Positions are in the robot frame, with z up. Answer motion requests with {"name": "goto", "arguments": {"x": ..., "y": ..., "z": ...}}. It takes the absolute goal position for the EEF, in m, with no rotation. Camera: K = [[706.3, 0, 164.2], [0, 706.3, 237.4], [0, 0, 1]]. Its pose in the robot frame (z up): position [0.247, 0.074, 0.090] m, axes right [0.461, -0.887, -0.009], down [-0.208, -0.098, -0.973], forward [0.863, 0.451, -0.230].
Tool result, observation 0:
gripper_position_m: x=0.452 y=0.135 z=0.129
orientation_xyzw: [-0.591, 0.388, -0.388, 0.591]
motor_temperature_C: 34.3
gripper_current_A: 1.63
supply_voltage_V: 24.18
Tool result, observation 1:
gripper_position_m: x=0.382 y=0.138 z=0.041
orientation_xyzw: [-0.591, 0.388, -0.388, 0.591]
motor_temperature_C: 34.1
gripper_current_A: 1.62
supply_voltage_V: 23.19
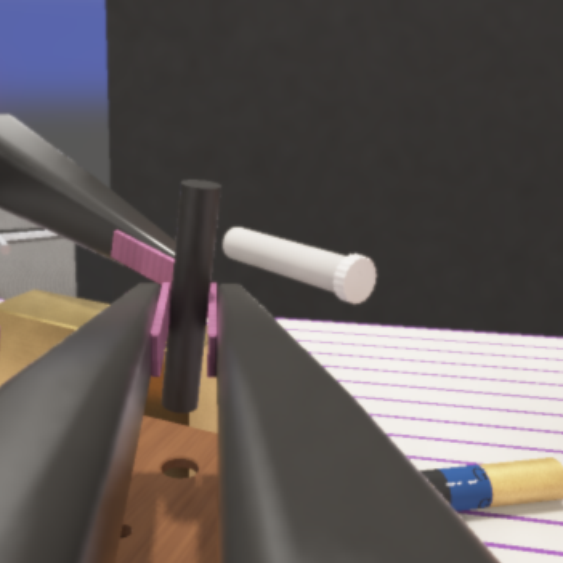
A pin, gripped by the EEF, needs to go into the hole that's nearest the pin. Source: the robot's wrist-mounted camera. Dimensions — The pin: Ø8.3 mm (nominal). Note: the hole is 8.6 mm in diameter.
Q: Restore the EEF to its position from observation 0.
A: {"name": "goto", "arguments": {"x": 0.452, "y": 0.135, "z": 0.129}}
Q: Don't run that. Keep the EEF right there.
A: {"name": "goto", "arguments": {"x": 0.382, "y": 0.138, "z": 0.041}}
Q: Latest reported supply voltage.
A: 23.19 V
